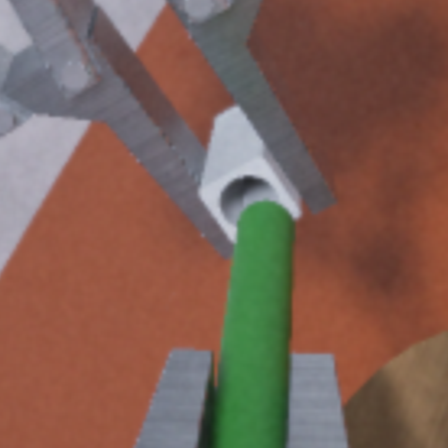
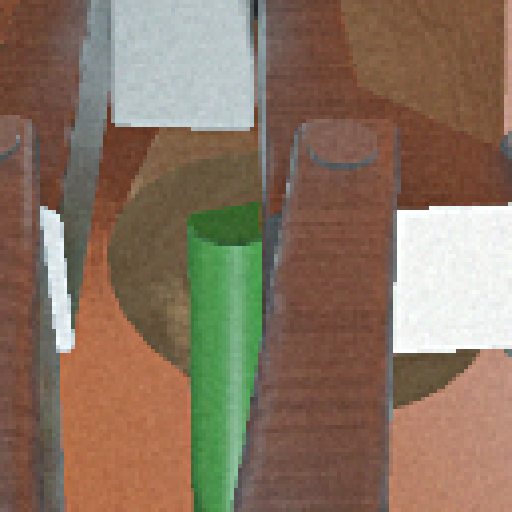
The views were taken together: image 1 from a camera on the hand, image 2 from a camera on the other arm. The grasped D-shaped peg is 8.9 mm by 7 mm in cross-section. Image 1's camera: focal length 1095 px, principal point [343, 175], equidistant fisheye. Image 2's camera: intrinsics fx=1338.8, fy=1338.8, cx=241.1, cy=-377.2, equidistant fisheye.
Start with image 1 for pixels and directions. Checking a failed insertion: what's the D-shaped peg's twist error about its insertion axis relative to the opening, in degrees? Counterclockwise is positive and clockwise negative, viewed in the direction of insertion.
-20.7°
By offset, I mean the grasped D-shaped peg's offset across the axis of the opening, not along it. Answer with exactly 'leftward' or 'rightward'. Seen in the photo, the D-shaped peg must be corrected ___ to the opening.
leftward
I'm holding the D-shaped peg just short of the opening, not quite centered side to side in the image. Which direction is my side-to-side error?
Rightward.
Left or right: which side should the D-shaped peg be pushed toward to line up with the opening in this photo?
left
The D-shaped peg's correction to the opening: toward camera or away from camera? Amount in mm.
Away from camera, 3.1 mm.
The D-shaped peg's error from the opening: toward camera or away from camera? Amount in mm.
Toward camera, 3.1 mm.
